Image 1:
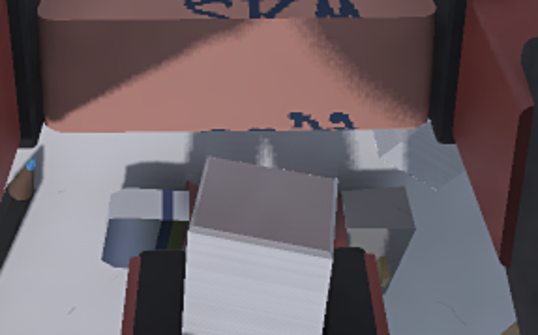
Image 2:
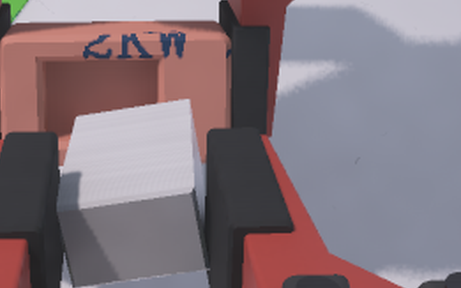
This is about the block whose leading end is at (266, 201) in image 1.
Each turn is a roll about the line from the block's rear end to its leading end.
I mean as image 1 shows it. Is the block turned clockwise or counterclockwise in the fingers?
Clockwise
